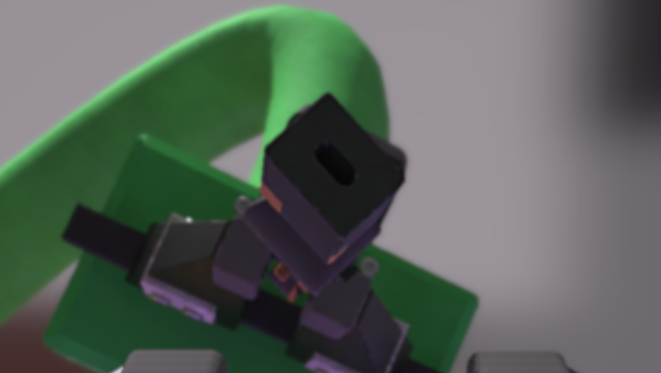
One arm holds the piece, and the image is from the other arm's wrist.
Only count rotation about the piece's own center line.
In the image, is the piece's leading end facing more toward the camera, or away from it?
toward

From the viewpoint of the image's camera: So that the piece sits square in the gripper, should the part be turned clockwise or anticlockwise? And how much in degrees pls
22 degrees anticlockwise
